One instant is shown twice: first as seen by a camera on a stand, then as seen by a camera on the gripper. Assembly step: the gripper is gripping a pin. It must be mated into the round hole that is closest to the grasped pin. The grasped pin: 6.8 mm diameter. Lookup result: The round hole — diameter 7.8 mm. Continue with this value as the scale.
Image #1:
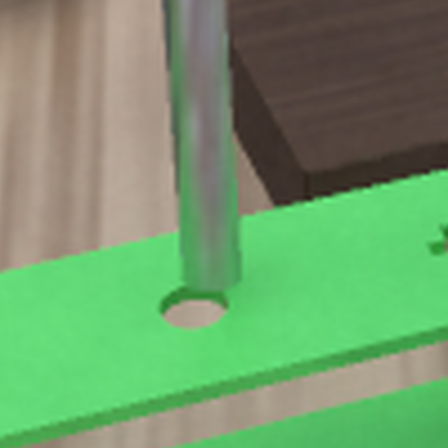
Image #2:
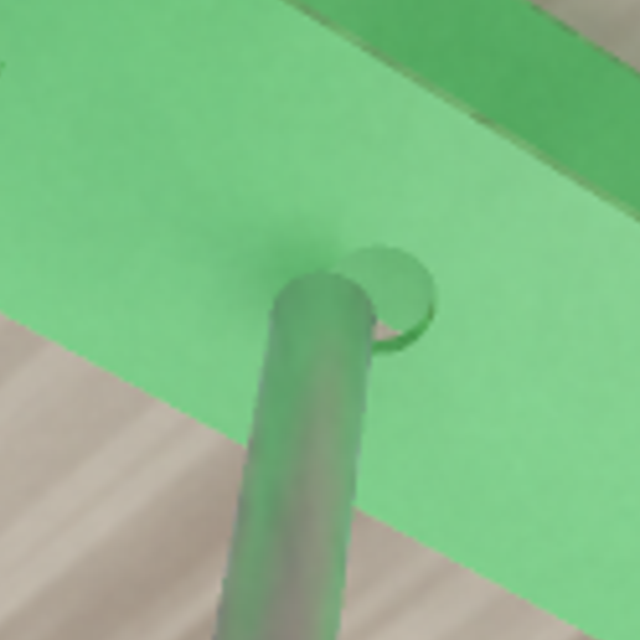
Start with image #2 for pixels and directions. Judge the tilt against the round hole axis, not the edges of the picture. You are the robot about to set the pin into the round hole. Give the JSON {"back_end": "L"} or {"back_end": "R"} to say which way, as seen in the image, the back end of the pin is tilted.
{"back_end": "L"}

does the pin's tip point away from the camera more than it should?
no

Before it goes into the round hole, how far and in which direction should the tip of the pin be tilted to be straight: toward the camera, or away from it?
4.5° away from the camera

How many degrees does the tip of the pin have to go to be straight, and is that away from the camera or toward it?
4.5°, away from the camera

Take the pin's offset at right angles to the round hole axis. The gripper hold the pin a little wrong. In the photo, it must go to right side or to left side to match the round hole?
Right side
